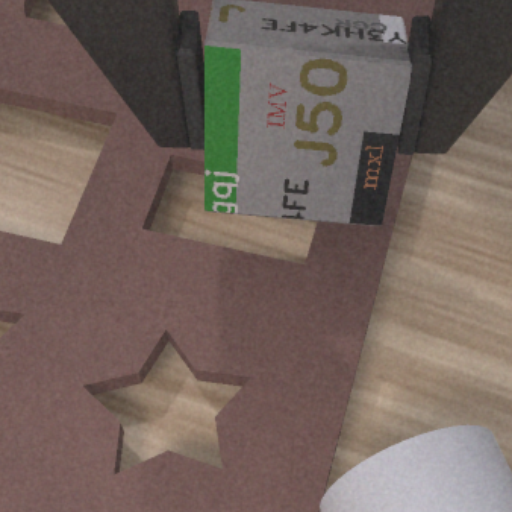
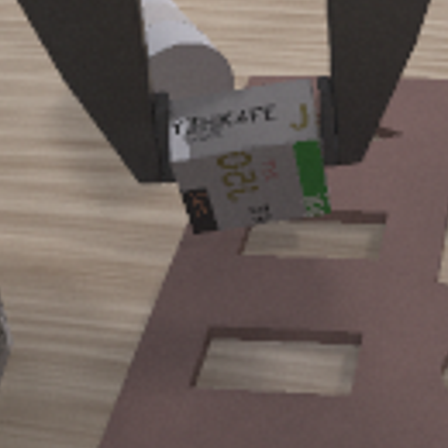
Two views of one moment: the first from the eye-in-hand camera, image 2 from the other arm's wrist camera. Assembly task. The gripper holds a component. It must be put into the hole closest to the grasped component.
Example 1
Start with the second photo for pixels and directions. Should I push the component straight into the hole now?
No. Tilt the component's upper end 4° right and 18° farther from the camera, pivoting on its lower end. Turn it 13° clockwise, as seen from its upper end. Shift the component 9 mm right and 4 mm closer to the camera. Then guide it straight in.
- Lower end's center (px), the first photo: (293, 193)
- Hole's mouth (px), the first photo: (235, 208)
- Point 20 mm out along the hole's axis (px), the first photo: (228, 100)
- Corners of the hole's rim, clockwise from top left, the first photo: (170, 154), (327, 188), (304, 264), (141, 228)
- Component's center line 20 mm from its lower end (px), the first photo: (307, 46)
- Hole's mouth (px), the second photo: (313, 232)
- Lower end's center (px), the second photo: (260, 194)
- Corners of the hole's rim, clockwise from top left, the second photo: (253, 207), (388, 212), (377, 259), (236, 254)
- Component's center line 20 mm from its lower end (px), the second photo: (242, 125)
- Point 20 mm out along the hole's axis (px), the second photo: (305, 142)
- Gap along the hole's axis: 7 mm
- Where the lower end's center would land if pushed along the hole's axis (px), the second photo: (263, 226)
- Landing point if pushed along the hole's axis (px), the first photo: (293, 228)
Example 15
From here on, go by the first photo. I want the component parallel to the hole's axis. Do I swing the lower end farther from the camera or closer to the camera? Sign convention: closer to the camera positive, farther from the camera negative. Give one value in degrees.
-18
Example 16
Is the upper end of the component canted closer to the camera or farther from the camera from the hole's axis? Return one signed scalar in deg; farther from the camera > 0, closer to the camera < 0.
18
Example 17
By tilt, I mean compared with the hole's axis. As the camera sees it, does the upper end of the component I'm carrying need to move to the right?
No
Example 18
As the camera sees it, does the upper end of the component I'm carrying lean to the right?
Yes
